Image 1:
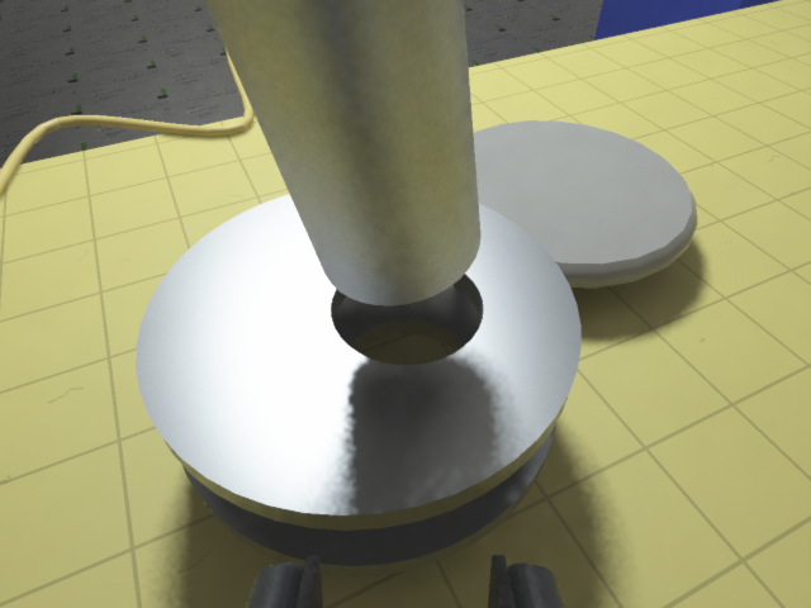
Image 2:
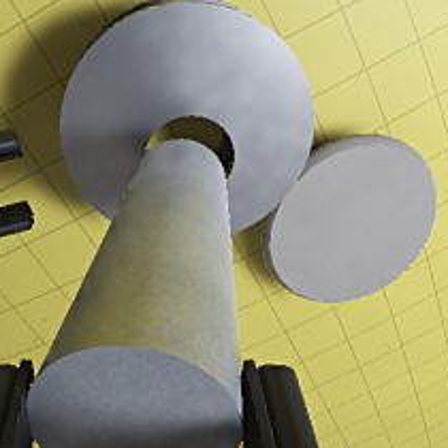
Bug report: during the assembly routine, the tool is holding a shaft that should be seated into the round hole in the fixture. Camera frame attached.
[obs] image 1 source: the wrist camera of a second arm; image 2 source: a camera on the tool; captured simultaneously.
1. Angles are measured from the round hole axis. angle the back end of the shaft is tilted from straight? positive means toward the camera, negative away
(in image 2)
+10°
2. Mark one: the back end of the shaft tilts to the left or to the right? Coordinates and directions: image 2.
left
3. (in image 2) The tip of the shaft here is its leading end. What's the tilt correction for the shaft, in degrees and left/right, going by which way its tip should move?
6° left
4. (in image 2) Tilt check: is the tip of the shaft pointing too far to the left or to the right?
right
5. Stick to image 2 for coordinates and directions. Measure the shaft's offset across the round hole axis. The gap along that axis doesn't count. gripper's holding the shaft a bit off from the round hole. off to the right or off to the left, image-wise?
to the left
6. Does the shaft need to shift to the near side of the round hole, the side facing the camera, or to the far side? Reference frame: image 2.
far
